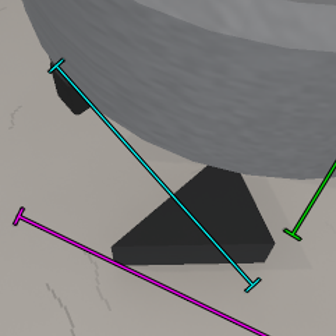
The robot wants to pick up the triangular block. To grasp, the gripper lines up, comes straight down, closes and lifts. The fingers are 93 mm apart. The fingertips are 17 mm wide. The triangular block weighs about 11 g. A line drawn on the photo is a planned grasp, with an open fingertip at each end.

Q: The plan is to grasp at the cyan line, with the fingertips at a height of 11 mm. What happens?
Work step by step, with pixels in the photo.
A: Open fingertips: [56, 65] and [252, 285]
Way in: clear.
The fingers overlap it by 8 mm from their tips.
Width at the pads: 26 mm
Once gripped, the pads press on it about 20° from head-on.
Weight: about 11 g
Center of mass: [202, 222], 2 mm horizontally from the middle of where it's gripped
The pads can hold that.
Answer: It's held firmly, and lifts cleanly.
